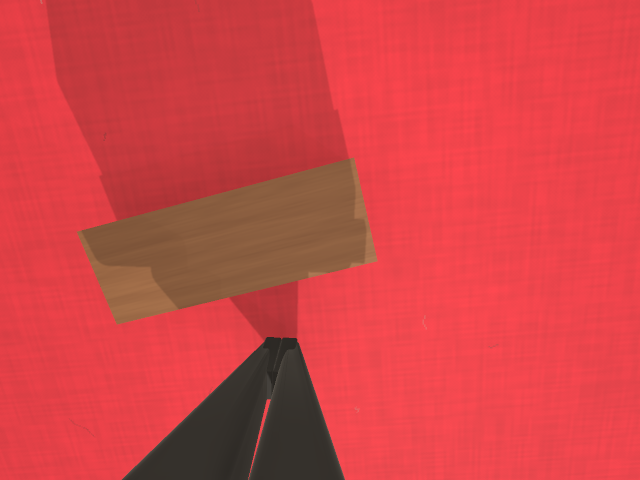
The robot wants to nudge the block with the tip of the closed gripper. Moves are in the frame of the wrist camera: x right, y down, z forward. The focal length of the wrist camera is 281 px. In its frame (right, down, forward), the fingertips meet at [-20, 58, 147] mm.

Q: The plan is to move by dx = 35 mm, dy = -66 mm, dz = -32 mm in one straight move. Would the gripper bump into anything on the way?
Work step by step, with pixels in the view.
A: Path of the gripper's tip: [281, 349] to [357, 218]
Height above the table: 7 mm to 24 mm
After 42 mm, a finger hits the block at [292, 281].
Answer: Yes.

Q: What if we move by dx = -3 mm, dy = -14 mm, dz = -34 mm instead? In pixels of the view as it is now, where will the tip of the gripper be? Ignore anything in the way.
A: [261, 347]

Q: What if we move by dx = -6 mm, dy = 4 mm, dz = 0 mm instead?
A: [270, 357]

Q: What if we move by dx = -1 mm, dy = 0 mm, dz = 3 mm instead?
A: [281, 347]
